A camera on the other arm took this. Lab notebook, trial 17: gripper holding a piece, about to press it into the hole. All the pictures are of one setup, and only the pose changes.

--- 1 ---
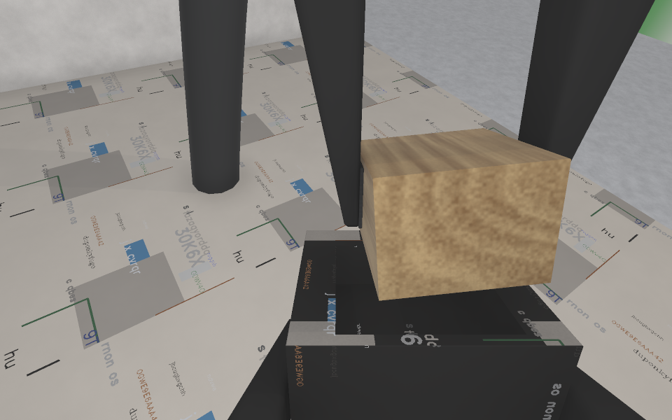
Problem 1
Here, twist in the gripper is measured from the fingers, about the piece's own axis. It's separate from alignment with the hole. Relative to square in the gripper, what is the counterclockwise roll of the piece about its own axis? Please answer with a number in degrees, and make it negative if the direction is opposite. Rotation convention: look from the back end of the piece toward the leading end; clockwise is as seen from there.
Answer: +1

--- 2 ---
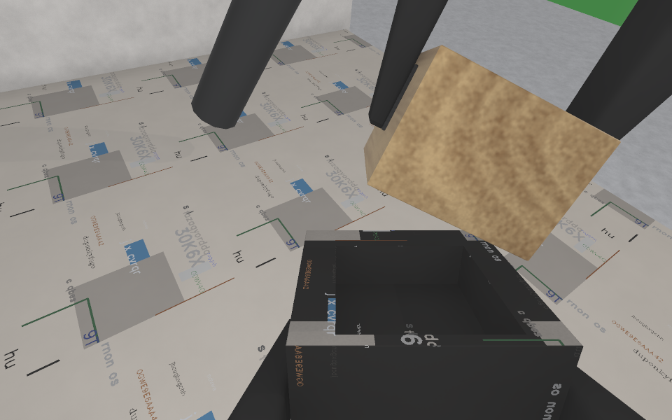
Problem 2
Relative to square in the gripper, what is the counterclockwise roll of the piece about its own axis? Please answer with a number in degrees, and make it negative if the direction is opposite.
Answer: 0
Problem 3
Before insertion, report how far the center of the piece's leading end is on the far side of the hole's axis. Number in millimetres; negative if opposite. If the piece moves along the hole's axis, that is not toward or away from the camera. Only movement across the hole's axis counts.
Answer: +2

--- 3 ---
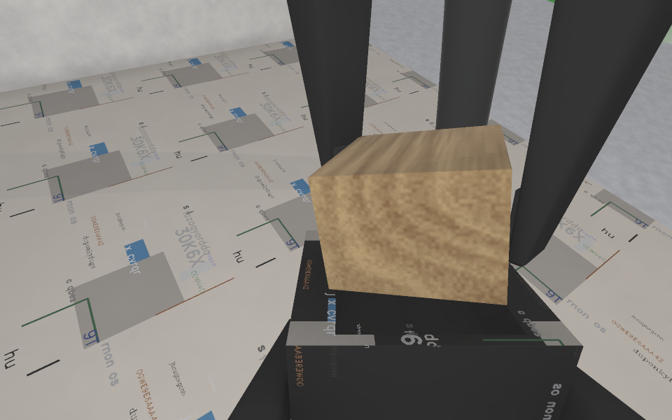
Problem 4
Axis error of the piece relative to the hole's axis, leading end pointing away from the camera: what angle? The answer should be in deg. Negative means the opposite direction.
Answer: +2
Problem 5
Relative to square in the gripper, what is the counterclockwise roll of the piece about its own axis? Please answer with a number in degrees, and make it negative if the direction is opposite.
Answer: +28
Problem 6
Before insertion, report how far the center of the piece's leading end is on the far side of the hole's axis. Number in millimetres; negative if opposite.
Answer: -3

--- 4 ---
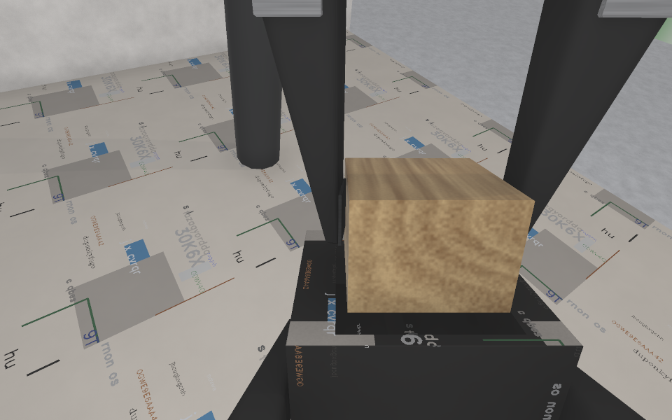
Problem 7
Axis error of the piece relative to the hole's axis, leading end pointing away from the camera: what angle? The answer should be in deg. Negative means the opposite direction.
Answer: 0
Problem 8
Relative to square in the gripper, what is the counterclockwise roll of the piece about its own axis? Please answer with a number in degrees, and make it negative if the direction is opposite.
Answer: +7
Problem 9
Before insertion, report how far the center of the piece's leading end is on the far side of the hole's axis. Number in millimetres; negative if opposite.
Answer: +3

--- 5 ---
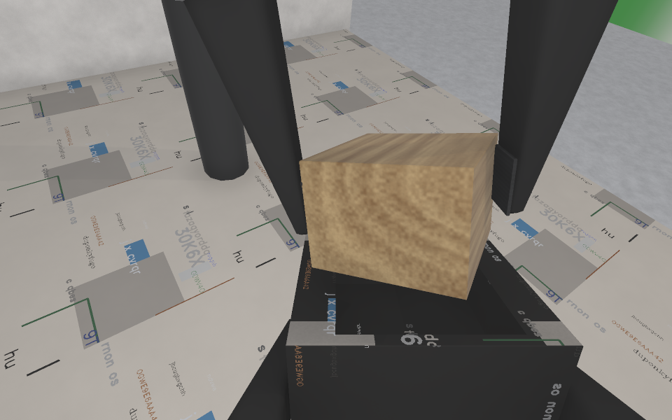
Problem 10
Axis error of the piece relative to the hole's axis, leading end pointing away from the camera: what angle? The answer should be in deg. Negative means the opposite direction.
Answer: -1
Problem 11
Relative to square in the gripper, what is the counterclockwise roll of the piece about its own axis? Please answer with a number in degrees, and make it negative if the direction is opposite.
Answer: -28
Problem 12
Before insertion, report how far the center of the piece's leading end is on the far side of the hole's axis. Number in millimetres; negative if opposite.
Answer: +2

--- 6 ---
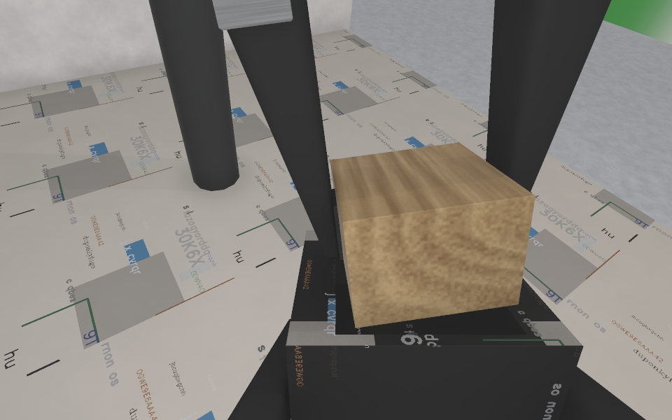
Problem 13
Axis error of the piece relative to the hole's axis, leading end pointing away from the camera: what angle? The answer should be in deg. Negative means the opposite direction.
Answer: +6
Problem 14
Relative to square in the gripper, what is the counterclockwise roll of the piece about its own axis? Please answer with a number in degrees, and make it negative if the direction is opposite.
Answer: +2
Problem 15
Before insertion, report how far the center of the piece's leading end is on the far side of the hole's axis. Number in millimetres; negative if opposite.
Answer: +1

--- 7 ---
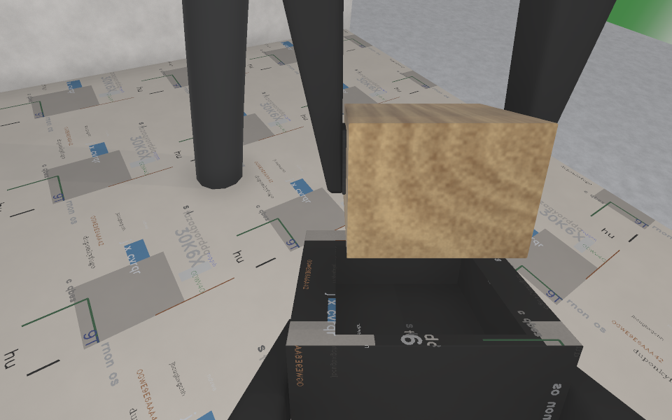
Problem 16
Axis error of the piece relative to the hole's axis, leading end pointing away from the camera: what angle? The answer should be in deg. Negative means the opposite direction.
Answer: 0
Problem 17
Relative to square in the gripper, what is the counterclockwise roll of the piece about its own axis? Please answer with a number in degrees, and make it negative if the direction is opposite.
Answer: 0
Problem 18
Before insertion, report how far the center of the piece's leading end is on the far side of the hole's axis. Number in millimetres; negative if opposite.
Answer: 0

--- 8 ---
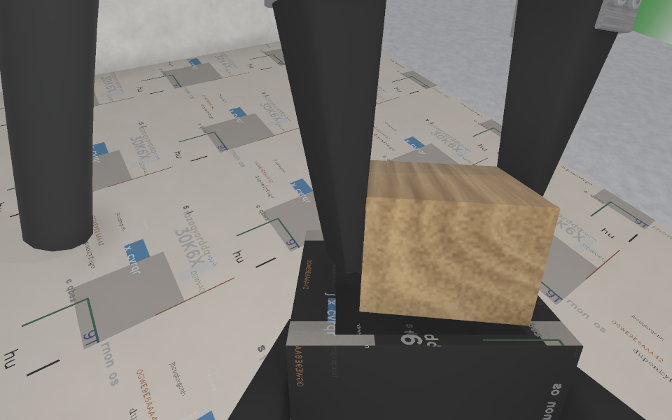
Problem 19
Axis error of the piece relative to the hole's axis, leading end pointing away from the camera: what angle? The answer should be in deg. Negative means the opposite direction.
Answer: -3
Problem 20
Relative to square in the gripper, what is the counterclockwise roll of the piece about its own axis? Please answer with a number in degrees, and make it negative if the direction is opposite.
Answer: -32
